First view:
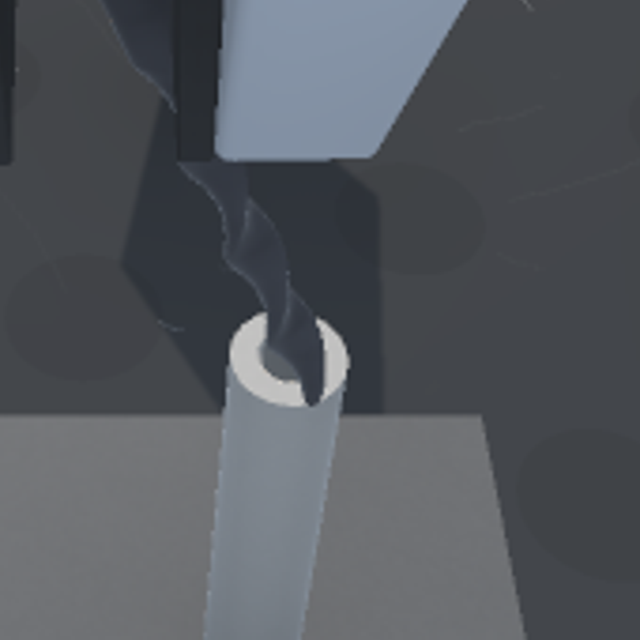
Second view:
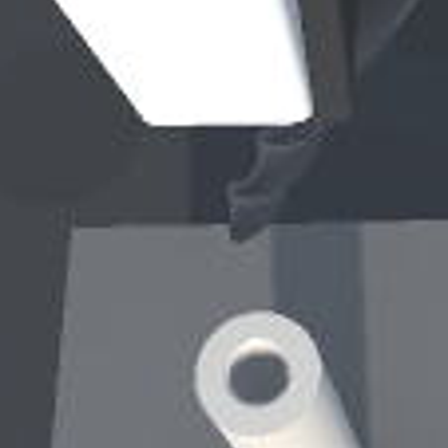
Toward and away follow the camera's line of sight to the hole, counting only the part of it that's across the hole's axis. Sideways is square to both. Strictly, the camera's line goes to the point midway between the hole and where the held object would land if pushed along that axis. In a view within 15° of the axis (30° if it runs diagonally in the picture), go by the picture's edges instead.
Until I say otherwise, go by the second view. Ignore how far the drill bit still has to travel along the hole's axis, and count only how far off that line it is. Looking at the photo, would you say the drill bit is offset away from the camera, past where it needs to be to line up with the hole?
Yes

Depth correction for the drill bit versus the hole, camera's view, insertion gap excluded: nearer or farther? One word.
nearer

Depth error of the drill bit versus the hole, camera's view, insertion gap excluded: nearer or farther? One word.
farther

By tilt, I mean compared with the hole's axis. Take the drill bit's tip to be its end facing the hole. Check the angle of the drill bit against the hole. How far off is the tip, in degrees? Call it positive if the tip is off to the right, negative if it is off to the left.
-17.9°

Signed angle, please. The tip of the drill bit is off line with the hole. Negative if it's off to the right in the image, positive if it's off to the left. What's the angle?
17.9°

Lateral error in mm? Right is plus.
3.1 mm

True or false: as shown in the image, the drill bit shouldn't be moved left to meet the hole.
False

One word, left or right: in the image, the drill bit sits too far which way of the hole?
right
